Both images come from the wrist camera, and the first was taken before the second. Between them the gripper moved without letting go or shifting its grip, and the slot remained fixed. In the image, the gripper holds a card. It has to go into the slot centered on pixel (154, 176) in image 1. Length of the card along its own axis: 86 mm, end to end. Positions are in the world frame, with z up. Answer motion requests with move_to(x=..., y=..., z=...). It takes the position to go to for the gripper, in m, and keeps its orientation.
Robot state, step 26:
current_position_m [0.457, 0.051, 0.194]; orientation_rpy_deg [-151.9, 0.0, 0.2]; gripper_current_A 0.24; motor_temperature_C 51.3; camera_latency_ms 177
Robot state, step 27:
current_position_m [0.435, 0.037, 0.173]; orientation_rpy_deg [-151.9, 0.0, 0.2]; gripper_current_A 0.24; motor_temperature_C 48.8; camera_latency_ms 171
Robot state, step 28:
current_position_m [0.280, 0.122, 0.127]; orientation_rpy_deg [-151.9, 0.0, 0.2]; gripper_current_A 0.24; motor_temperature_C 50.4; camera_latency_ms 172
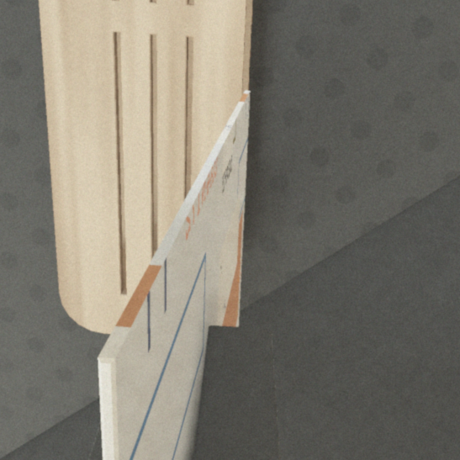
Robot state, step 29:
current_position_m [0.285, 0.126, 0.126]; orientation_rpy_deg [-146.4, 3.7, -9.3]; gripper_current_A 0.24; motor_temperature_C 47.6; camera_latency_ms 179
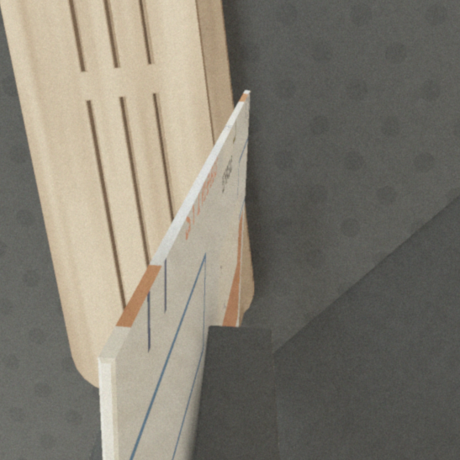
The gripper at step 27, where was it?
[0.435, 0.037, 0.173]
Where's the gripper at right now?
[0.285, 0.126, 0.126]
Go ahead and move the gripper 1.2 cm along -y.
move_to(x=0.285, y=0.114, z=0.126)
